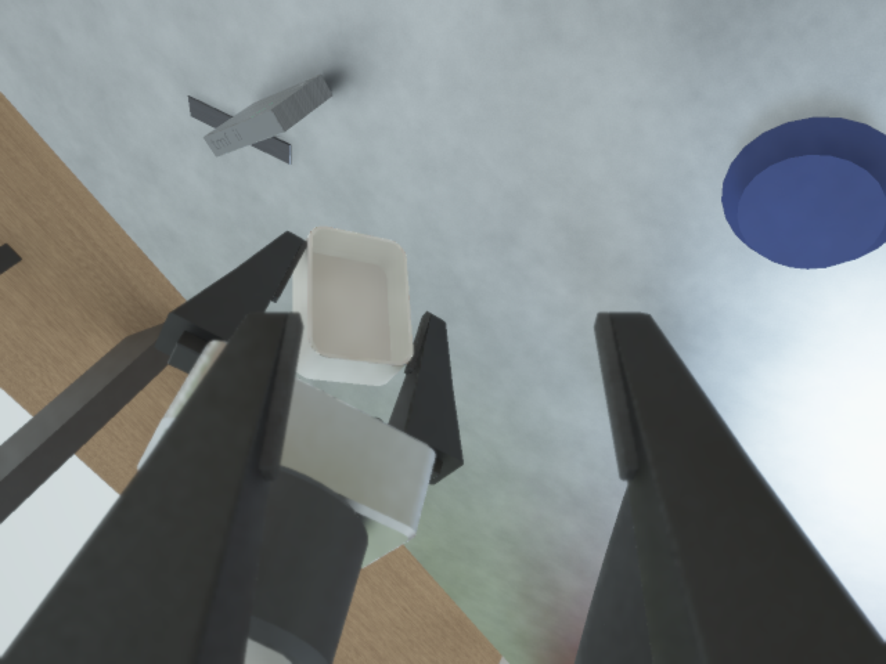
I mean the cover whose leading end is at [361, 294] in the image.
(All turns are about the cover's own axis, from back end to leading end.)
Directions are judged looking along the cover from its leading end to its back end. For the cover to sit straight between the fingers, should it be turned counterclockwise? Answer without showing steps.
no

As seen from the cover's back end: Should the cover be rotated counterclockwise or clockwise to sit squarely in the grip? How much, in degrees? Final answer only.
counterclockwise, 23°

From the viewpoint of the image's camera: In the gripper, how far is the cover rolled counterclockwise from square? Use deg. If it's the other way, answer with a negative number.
23
